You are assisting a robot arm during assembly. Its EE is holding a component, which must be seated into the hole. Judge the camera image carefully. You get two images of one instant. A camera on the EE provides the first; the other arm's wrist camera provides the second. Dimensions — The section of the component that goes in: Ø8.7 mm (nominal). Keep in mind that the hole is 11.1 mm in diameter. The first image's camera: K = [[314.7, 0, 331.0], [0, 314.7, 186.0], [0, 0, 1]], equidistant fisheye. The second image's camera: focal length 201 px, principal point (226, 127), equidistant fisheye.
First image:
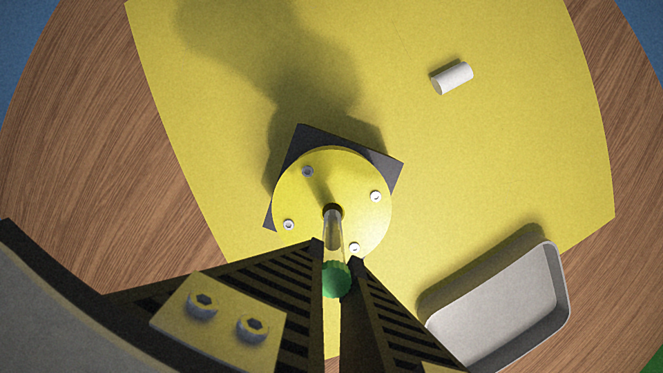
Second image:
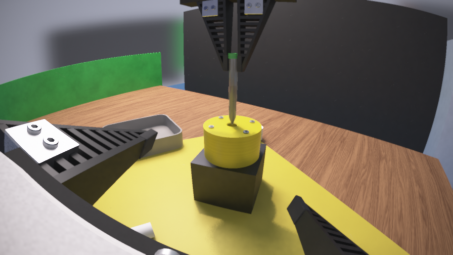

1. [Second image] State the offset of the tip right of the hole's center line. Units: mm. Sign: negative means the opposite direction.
0.0
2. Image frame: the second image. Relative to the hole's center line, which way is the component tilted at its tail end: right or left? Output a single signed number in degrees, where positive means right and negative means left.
0.0
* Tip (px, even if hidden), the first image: (332, 213)
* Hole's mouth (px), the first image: (332, 213)
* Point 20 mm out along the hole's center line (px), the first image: (332, 225)
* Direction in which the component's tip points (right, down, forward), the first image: [0.00, -0.19, 0.98]
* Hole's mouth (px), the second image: (232, 124)
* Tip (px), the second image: (232, 124)
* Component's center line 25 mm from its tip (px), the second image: (232, 102)
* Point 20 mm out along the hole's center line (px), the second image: (232, 106)
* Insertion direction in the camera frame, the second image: [-0.01, 0.92, 0.39]
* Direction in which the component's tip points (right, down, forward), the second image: [-0.01, 0.92, 0.39]
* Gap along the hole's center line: 0.2 mm
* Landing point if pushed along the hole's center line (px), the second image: (232, 124)
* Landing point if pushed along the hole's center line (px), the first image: (332, 213)
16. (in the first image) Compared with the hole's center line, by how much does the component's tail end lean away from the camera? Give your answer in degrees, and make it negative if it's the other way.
0.0
